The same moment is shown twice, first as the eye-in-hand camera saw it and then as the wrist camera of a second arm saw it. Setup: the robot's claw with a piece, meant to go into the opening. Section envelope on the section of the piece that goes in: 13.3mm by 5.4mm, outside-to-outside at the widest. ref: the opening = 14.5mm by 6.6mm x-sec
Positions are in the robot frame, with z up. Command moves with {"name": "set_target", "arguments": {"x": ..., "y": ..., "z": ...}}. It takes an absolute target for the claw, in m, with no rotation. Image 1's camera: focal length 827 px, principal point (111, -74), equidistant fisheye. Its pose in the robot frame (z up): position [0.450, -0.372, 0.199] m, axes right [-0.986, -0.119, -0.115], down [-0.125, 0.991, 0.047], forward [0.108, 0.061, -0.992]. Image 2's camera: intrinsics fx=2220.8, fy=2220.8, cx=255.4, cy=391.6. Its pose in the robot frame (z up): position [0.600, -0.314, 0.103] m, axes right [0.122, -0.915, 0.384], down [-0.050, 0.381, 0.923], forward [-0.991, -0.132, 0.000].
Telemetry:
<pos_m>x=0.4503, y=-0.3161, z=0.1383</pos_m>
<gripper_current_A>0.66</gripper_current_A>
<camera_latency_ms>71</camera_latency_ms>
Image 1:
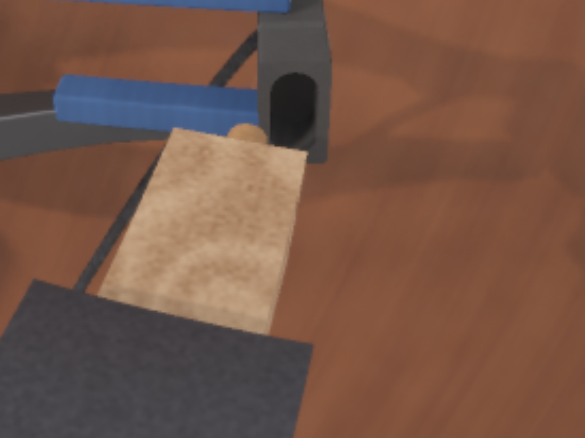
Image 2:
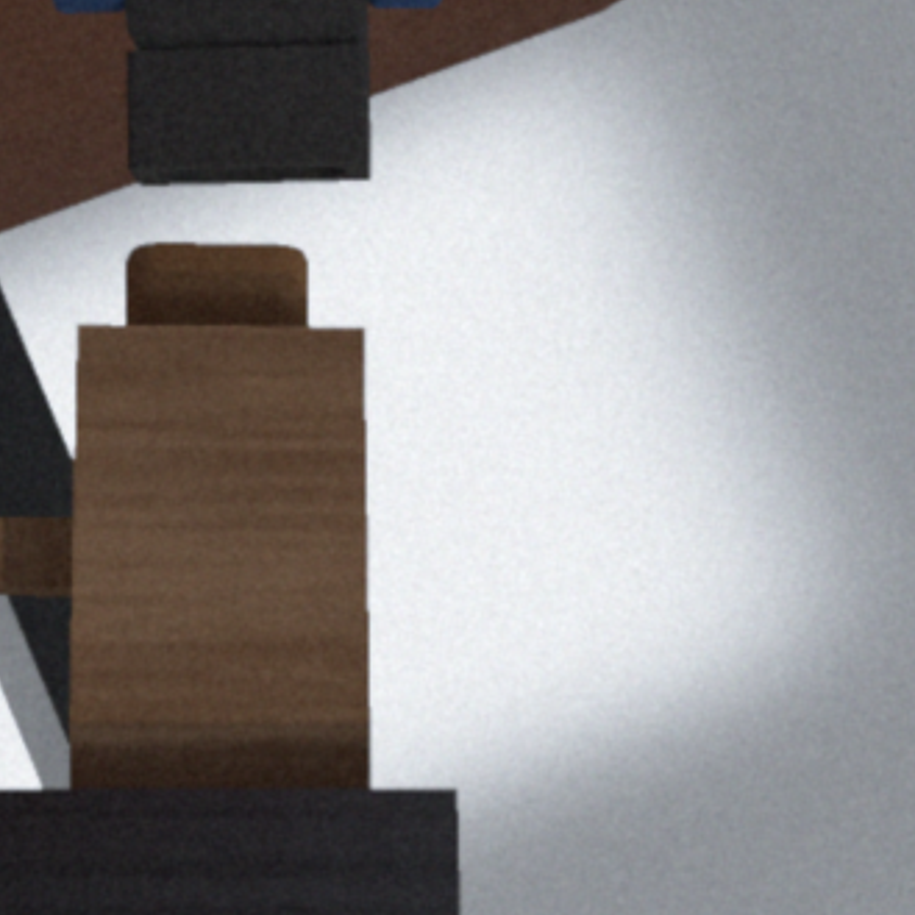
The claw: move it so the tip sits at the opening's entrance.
{"name": "set_target", "arguments": {"x": 0.4441, "y": -0.3218, "z": 0.1333}}
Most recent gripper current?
0.66 A
